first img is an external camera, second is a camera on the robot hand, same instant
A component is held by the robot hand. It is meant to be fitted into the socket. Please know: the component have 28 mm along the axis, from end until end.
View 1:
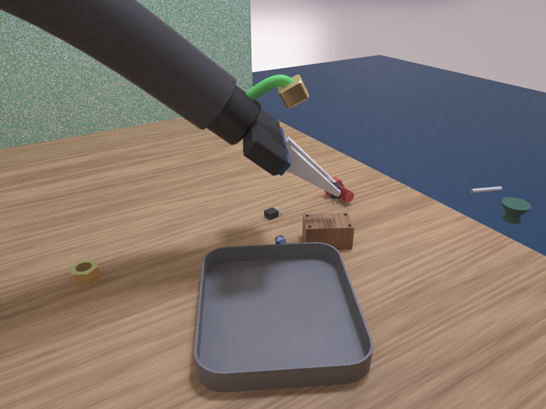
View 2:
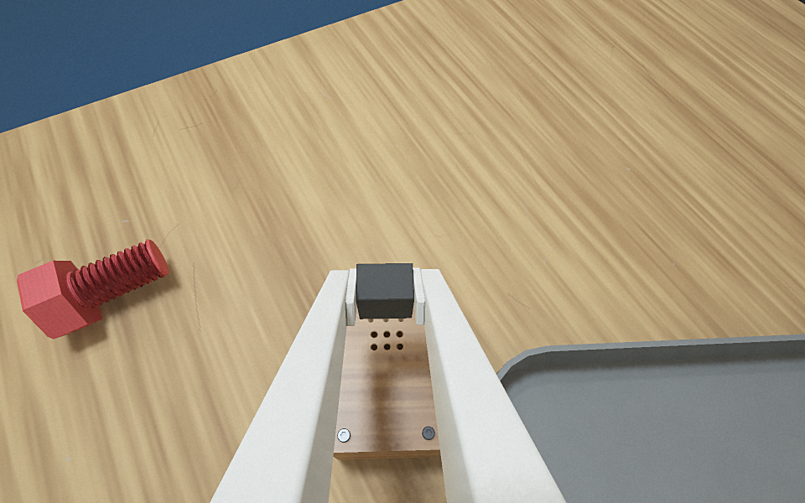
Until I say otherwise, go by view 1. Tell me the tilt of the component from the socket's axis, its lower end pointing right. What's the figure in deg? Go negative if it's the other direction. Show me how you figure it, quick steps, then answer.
Lower end at x=334, y=202
20 mm back along its center line: x=334, y=189
If it were straight, that would be at x=335, y=189
The difference has a component of 0.6 px left
At about 0.73 px/mm, that's 0.6 / 0.73 = 0.8 mm
Its rear end leans asin(0.8 / 20) = 2° that way, so its lower end points right
So: +2
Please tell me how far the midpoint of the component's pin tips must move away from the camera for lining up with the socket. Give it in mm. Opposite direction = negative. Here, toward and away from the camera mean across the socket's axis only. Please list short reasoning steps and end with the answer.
View 1: lower end at x=334, y=202, socket at x=332, y=220
View 2: lower end at x=385, y=312, socket at x=387, y=340
Let g be the gap along the axis, d the offset away from view 1's camera, and s the offset to the right in view 1
s ≈ 0.6 mm
In view 1 it looks 25.8 mm out along the axis: 0.86 g + 0.51 d = 25.8
In view 2 it looks -0.3 mm across the axis (right is positive): -0.98 d + 0.21 s = -0.3
Solving: g = 29.7 mm, d = 0.4 mm
So: -0.4
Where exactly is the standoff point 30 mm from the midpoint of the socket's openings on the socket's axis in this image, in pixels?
x=333, y=202
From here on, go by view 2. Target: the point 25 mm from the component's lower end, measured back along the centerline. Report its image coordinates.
x=385, y=284
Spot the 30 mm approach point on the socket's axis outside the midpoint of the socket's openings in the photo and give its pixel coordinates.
x=386, y=313
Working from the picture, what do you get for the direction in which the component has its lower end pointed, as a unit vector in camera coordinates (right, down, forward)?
[-0.02, 0.44, 0.90]
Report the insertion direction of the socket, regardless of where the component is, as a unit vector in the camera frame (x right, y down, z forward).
[-0.03, 0.47, 0.88]
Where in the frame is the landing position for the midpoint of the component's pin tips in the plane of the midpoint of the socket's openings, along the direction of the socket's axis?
x=386, y=338
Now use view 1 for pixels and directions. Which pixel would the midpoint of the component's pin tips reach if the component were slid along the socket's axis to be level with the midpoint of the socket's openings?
x=332, y=220
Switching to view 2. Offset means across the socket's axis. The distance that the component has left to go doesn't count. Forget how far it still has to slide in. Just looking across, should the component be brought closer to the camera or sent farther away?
closer
